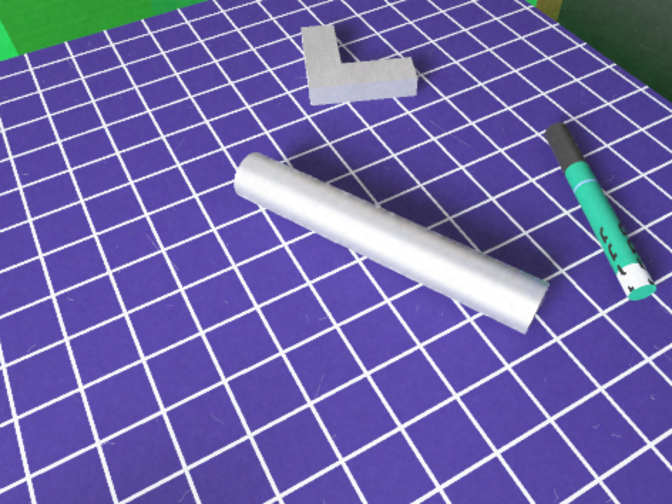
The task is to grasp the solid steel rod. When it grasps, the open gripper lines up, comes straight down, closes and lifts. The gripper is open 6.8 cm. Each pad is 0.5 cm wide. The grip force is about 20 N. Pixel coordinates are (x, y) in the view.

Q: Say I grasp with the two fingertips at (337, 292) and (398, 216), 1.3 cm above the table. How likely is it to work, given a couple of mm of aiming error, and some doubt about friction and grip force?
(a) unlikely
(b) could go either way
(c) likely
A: c
